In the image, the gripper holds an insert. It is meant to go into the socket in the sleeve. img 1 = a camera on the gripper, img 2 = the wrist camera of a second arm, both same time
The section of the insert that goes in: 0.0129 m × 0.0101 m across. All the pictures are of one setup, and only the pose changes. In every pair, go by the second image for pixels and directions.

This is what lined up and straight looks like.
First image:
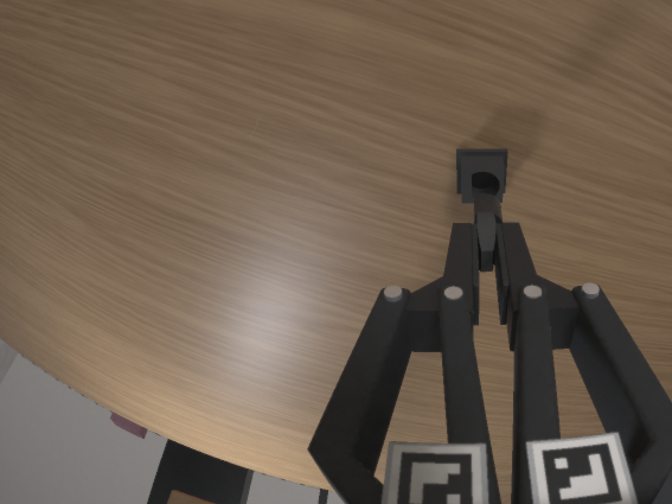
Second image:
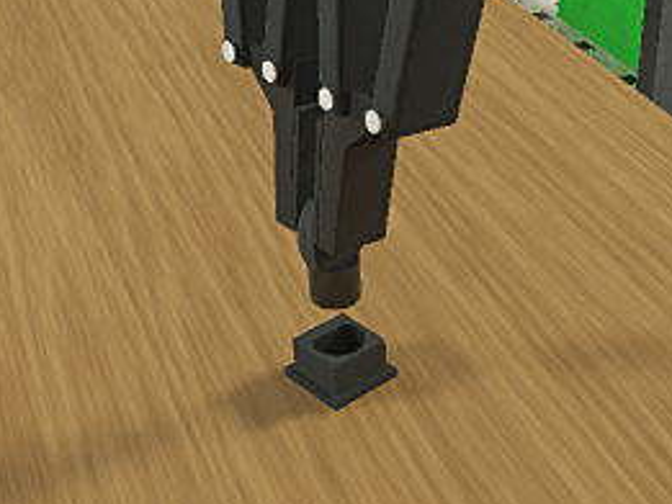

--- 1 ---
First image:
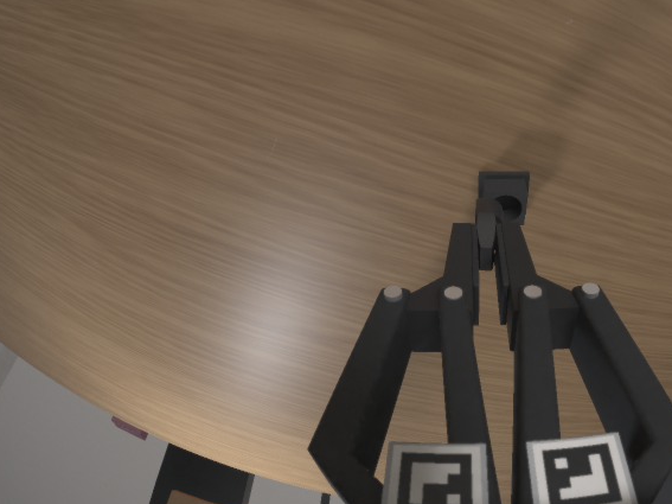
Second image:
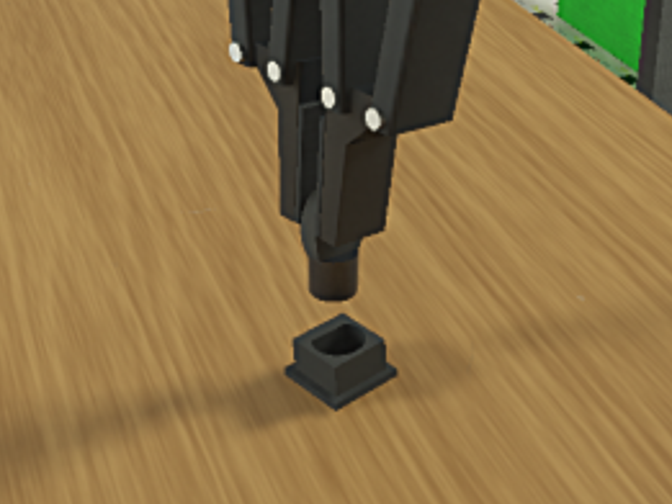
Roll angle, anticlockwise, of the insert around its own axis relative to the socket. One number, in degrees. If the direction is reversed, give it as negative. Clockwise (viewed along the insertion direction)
0.0
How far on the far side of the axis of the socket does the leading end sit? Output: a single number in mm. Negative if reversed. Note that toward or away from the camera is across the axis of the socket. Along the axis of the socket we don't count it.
10
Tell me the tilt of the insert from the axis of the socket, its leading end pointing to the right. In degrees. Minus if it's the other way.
-3.4
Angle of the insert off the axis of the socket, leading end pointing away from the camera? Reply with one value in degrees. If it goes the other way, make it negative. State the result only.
-5.4
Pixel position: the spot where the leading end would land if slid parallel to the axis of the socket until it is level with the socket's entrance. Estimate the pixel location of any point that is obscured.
(335,316)
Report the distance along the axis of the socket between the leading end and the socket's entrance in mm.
8 mm

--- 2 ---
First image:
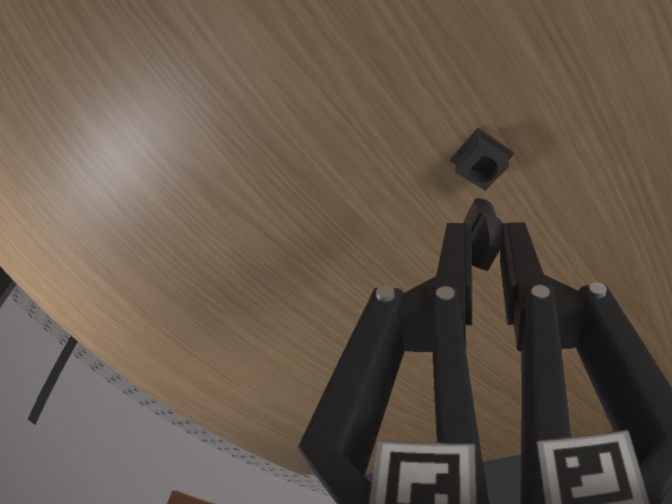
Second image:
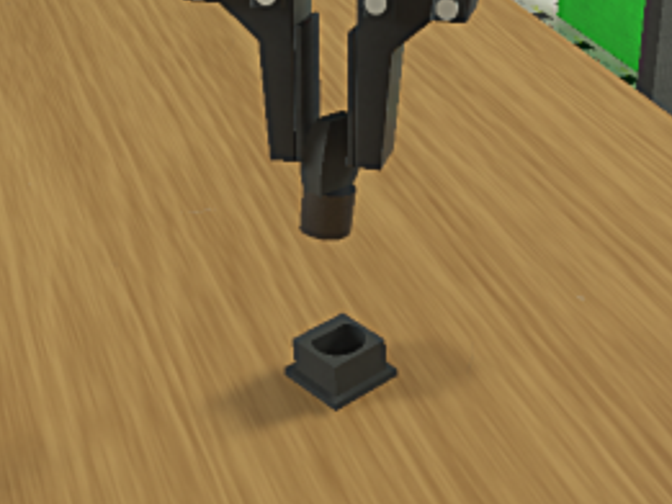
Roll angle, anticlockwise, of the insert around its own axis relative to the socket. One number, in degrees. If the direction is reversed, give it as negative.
13.0
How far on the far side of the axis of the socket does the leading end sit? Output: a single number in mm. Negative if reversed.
2
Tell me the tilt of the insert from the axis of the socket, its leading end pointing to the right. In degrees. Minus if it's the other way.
-9.1
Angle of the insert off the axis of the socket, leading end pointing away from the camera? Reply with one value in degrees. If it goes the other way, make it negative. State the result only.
-6.9
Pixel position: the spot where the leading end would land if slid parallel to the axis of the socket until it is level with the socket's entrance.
(332,334)
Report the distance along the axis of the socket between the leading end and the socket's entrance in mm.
31 mm

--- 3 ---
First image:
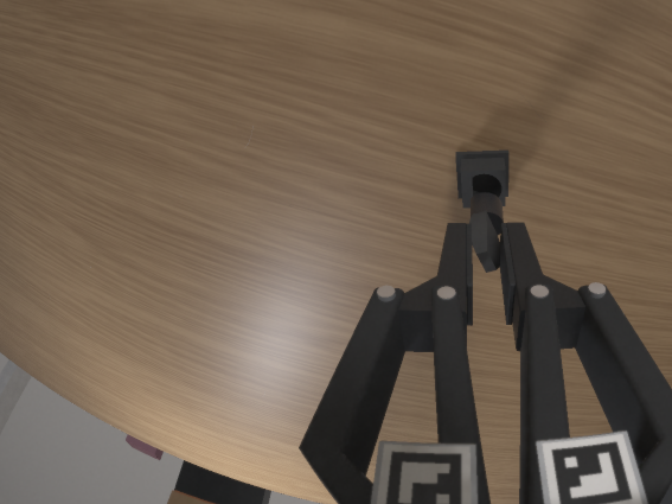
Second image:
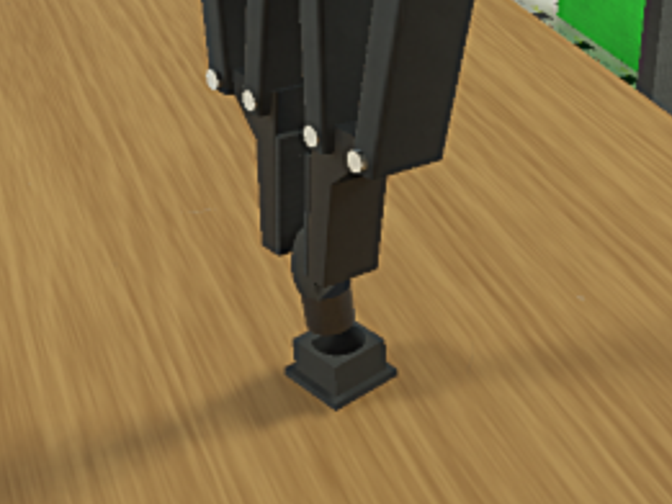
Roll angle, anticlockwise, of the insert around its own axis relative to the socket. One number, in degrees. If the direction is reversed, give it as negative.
18.4
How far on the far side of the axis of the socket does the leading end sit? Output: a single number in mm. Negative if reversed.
-2
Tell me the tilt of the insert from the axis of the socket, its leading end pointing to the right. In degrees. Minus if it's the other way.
3.6
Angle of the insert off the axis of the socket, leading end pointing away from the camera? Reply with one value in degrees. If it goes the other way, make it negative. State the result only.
1.4
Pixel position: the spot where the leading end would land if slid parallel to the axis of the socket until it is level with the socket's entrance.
(331,343)
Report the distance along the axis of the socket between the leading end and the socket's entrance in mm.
7 mm
